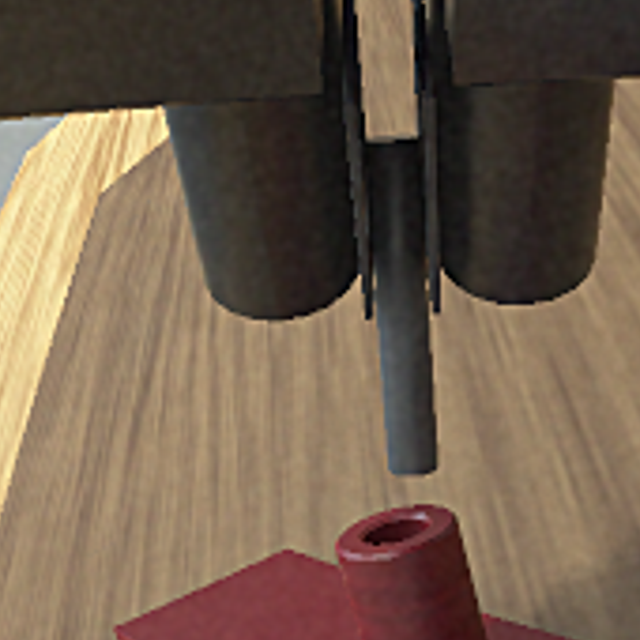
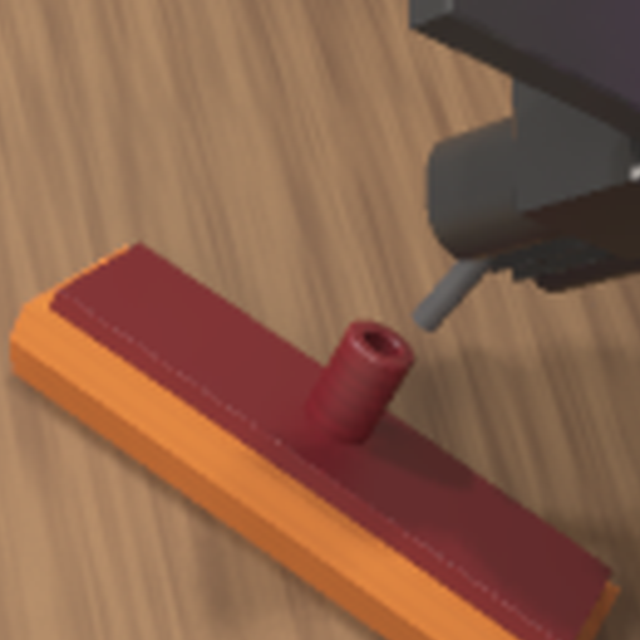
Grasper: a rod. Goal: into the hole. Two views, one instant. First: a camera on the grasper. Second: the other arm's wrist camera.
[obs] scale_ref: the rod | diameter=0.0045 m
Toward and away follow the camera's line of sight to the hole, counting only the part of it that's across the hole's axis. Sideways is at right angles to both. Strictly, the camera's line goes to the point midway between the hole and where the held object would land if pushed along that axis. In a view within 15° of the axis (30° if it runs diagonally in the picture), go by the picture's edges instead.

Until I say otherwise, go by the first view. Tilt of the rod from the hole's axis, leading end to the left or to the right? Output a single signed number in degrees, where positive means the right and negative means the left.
-9.2
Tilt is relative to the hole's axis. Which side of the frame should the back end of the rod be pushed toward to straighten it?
Left
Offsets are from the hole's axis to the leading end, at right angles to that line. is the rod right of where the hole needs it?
yes
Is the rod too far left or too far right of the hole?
right
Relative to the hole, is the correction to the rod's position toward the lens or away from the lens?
Away from the lens
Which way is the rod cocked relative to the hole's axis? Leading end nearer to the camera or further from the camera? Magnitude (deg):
5.1 degrees further
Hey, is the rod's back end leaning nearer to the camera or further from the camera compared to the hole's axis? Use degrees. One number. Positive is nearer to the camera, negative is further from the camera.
5.1
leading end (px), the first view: (413, 467)
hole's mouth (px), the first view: (395, 528)
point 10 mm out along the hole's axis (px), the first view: (368, 427)
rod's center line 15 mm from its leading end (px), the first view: (402, 303)
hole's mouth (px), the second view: (382, 342)
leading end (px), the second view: (422, 322)
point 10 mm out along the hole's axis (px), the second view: (412, 292)
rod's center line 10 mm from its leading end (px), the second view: (463, 276)
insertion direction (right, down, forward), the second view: [-0.35, 0.69, 0.63]
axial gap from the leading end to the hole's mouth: 6.1 mm
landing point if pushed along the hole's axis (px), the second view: (404, 352)
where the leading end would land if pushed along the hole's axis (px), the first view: (429, 529)
